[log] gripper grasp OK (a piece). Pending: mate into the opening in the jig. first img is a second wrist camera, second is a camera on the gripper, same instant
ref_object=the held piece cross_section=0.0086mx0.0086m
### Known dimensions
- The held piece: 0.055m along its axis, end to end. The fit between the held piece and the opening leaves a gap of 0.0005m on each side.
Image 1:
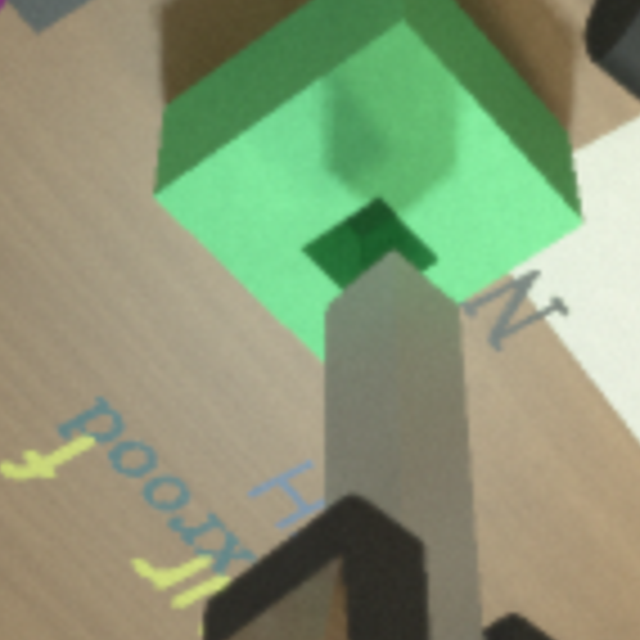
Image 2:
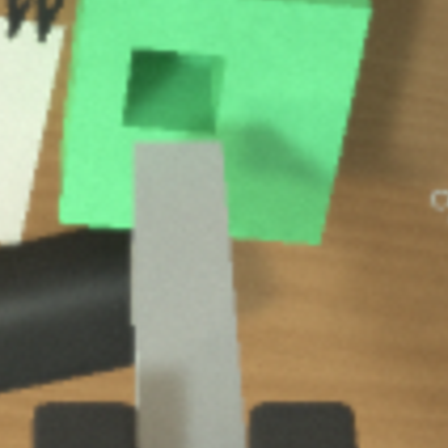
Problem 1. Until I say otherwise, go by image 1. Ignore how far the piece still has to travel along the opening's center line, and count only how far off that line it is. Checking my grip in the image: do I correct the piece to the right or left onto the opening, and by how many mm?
Left, 1.9 mm
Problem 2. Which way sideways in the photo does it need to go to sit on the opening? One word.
left
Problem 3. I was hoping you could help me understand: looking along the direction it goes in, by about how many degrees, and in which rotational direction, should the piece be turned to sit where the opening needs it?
6° clockwise
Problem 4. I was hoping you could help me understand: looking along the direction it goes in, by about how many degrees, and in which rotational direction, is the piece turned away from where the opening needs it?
6° counterclockwise
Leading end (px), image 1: (392, 304)
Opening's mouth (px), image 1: (370, 254)
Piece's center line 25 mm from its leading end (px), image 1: (398, 484)
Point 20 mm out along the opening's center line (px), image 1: (373, 384)
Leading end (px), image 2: (176, 177)
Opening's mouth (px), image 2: (173, 91)
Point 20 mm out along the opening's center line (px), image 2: (178, 212)
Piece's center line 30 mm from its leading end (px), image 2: (186, 385)
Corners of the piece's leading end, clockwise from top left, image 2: (132, 141), (221, 140), (219, 211), (132, 212)
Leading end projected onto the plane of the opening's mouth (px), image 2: (174, 113)
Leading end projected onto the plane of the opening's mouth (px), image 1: (390, 237)
